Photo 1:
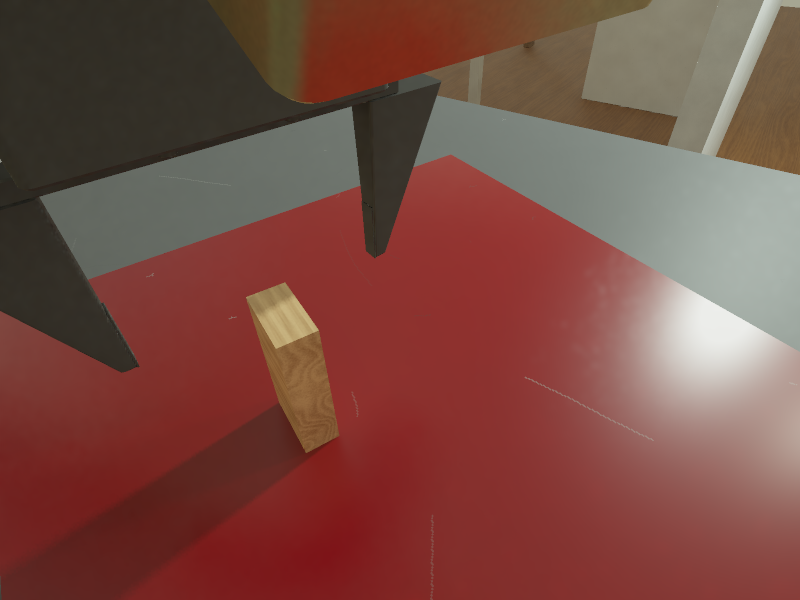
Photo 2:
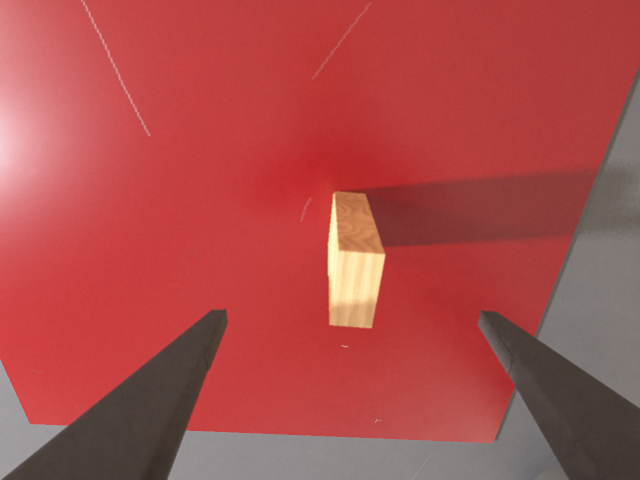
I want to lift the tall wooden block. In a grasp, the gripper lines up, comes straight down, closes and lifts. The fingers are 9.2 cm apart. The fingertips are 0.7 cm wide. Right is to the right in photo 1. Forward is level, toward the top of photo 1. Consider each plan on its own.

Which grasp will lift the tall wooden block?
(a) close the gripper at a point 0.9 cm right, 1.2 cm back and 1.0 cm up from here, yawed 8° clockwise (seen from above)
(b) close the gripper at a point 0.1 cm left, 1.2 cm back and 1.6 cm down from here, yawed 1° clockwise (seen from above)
(b)

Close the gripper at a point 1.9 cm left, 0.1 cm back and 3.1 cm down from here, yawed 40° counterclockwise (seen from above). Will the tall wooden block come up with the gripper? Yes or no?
No

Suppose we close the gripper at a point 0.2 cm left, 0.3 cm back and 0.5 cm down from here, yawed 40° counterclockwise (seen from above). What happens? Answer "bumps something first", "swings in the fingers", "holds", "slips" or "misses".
slips

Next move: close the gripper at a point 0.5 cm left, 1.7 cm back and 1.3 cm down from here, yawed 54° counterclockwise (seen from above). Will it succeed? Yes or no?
No

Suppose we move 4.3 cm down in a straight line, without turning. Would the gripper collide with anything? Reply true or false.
false

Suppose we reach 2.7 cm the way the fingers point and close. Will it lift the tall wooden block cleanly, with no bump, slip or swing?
Yes

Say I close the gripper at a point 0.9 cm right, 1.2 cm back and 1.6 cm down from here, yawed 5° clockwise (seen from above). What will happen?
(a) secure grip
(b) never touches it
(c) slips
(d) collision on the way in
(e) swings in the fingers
a

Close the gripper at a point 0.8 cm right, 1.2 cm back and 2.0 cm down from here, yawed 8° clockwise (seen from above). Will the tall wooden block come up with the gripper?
Yes.

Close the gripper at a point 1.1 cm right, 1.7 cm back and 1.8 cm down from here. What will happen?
It's held firmly, and lifts cleanly.

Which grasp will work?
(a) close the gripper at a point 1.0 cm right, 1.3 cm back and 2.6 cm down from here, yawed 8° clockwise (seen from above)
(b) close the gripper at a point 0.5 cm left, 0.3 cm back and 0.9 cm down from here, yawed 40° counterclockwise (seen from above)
(a)
